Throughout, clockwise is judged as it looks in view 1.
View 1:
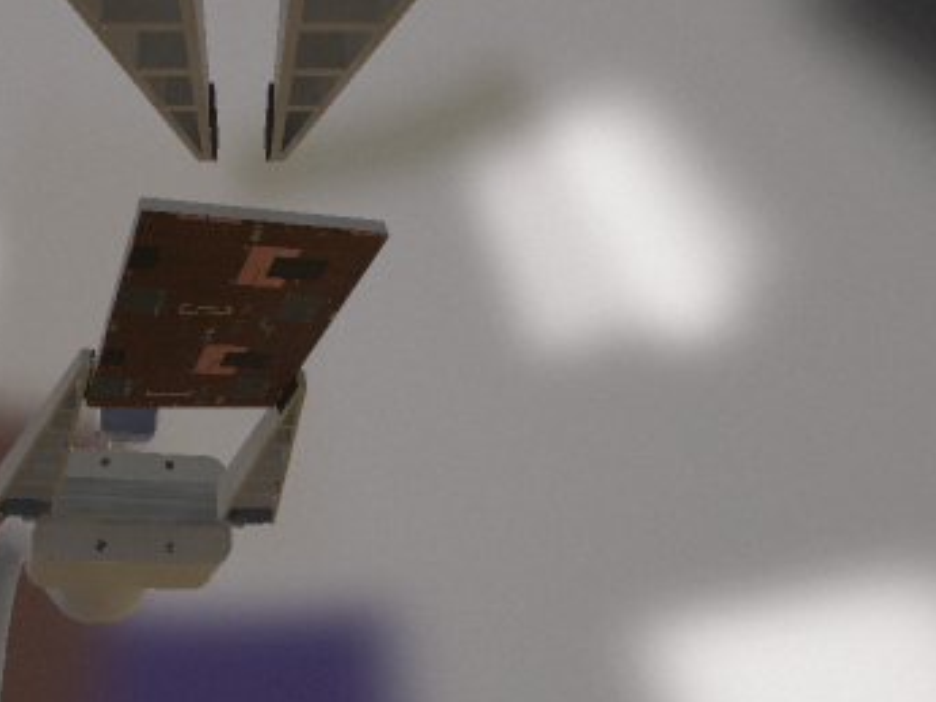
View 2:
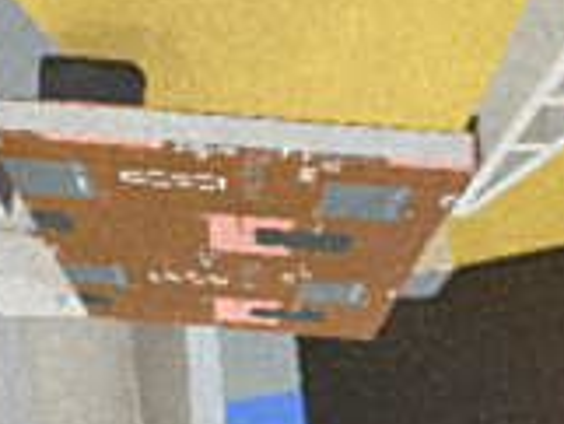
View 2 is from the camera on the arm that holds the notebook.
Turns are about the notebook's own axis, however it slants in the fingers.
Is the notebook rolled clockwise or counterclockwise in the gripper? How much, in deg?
Counterclockwise, 5 degrees

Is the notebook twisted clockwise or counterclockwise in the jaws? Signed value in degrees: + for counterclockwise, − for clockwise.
5
